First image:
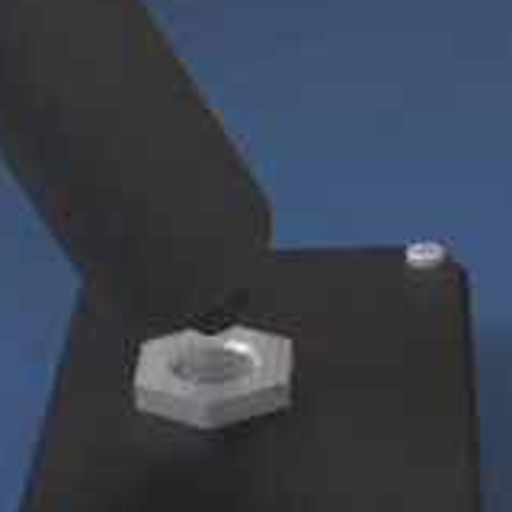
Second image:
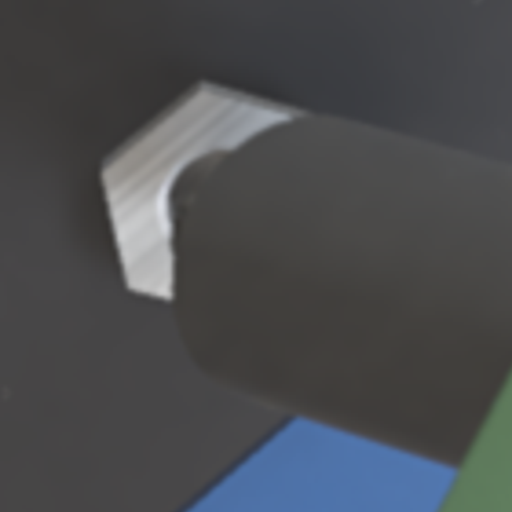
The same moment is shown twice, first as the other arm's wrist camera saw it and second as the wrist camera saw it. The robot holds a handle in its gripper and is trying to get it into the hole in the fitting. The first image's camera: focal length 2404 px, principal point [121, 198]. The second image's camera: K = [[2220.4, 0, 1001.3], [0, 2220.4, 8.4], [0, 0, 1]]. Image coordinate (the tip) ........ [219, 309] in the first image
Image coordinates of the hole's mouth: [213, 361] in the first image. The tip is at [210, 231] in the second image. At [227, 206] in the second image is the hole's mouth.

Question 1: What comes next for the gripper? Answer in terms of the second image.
Tilt the handle's back end 31° to the left, pivoting on its tip. Move the handle 1.5 mm to the right. Then guide it straight in.
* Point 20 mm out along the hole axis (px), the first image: [203, 204]
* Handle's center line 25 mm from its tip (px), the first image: [133, 176]
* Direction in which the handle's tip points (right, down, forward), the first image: [0.40, 0.61, 0.69]
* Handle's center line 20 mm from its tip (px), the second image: [364, 278]
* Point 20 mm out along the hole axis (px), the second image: [240, 283]
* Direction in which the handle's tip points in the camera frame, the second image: [-0.79, -0.12, 0.60]
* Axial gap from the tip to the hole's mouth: 6.1 mm
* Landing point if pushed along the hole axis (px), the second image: [207, 209]
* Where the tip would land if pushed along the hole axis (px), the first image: [222, 356]
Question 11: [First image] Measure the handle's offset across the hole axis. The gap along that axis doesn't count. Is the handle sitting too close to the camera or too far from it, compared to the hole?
Too far
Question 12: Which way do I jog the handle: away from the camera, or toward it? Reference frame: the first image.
toward
